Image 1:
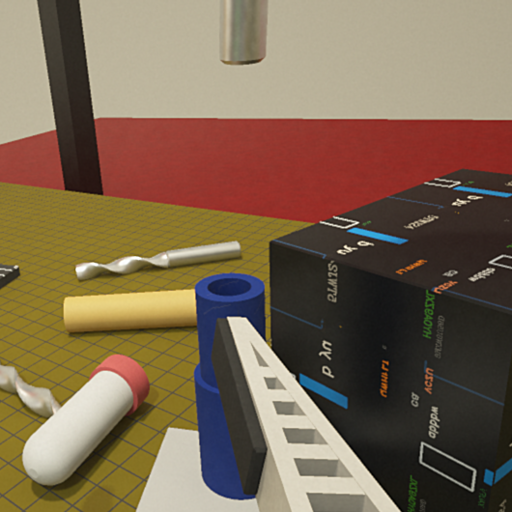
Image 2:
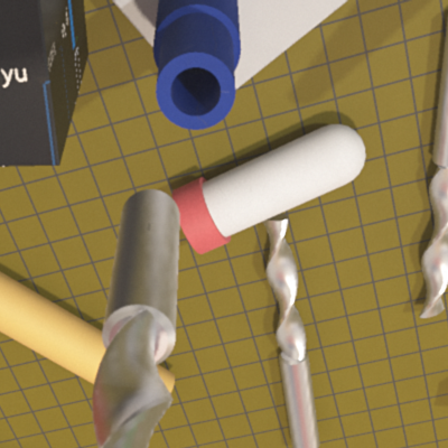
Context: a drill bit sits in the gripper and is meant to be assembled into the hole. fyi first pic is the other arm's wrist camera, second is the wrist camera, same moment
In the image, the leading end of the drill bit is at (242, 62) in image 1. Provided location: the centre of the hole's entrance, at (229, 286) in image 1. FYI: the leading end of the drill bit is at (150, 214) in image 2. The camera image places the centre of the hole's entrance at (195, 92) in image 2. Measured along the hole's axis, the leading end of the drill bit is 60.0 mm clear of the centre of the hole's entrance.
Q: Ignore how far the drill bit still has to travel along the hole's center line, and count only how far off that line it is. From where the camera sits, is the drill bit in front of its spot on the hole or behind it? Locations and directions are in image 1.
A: behind
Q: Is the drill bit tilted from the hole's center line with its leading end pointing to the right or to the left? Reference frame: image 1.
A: Left
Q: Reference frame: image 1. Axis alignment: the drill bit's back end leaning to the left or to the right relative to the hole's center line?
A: Right
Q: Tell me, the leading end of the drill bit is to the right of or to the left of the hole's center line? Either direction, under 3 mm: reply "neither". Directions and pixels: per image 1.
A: Right
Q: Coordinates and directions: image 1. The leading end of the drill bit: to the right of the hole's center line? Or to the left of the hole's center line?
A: Right
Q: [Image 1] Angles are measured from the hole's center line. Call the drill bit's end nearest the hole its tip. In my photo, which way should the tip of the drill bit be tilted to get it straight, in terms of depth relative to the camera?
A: Toward the camera
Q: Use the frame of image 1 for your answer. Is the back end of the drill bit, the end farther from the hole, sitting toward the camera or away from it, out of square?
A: Toward the camera
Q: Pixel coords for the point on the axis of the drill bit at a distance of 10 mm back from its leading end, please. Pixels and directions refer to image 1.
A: (243, 19)
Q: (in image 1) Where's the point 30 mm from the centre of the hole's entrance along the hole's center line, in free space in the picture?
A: (224, 184)
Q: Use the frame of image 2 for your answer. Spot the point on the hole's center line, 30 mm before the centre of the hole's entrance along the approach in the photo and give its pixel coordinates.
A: (194, 145)
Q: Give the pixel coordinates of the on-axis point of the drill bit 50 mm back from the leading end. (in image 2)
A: (138, 342)
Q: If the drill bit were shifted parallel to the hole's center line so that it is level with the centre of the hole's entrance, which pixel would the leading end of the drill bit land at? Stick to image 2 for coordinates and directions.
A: (162, 94)
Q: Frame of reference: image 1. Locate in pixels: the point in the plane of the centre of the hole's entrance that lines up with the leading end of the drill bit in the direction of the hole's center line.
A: (249, 277)
